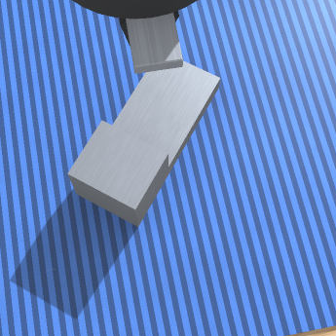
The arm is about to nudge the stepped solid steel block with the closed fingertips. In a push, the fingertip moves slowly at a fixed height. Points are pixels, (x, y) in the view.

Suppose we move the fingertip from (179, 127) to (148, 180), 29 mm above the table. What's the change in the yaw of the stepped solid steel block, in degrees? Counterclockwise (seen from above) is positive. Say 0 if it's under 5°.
-25
